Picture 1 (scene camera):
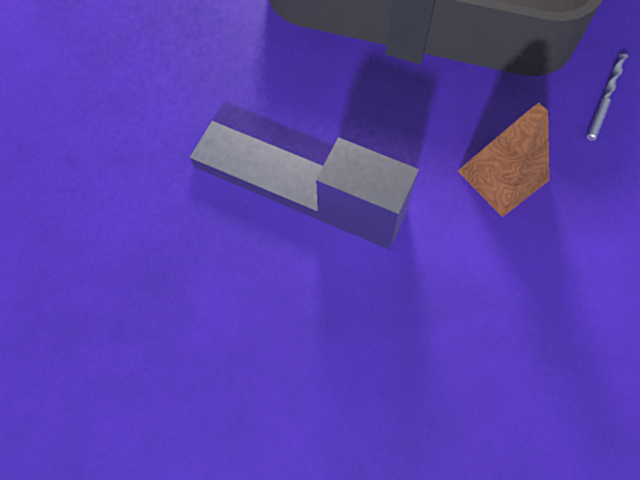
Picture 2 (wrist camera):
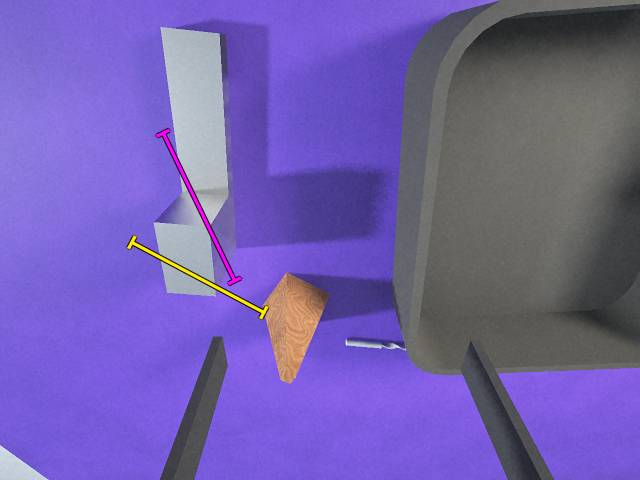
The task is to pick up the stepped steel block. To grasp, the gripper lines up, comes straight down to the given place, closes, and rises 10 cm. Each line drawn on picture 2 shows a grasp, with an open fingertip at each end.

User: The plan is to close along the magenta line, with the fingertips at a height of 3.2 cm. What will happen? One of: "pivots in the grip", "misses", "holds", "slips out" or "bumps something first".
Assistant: holds

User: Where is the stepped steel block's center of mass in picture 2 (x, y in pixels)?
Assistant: (202, 204)
